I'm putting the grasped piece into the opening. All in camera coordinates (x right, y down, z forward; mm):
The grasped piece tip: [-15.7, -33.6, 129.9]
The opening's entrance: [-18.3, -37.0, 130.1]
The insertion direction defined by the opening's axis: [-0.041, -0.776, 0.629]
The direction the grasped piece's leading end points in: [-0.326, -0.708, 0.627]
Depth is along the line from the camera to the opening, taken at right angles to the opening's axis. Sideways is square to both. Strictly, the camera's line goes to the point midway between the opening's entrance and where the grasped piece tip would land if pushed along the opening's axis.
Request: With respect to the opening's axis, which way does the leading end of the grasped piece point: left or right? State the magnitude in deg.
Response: Left, 16°
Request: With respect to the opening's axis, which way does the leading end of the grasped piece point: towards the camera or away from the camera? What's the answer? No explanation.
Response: Away
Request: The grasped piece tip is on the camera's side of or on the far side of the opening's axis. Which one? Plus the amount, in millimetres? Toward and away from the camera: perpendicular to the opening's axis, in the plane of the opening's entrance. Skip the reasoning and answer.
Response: Far side, 2 mm
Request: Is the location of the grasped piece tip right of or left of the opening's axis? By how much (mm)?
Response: Right, 3 mm
